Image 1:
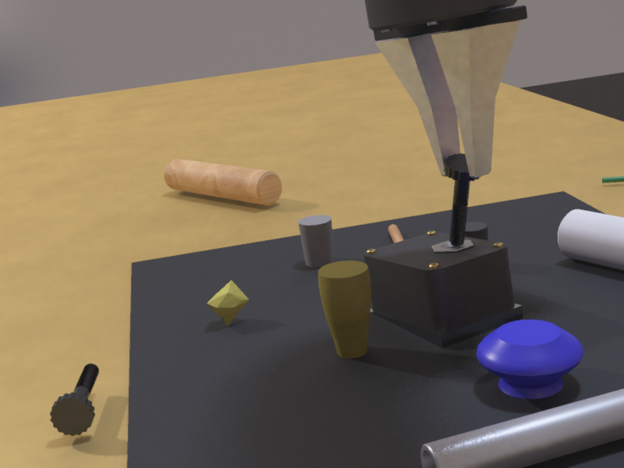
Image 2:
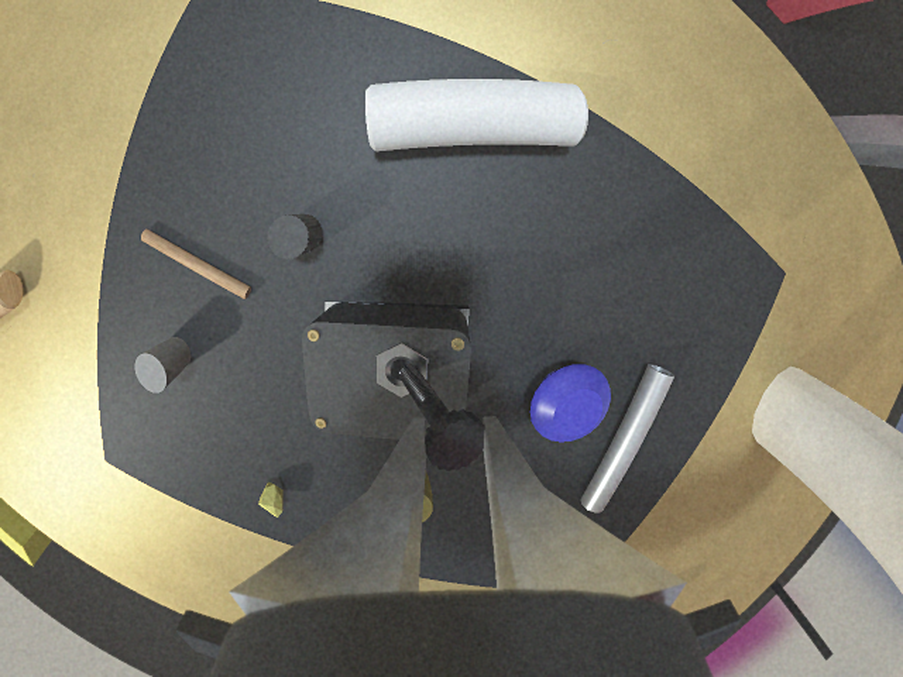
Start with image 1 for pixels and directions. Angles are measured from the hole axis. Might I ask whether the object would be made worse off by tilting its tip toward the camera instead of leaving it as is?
No

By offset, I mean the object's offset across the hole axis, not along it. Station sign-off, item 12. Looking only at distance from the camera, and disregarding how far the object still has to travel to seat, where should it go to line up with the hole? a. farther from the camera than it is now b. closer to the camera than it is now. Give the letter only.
a

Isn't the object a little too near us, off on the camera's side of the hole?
Yes

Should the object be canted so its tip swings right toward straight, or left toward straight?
Right

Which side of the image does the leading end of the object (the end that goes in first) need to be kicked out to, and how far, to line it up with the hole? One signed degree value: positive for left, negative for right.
-10.9°

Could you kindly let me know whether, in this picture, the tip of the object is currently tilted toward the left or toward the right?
The tip is tilted toward the left.

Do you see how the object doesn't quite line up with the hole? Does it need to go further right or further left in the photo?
It needs to go further left.

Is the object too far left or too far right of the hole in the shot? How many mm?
Right, 2.2 mm
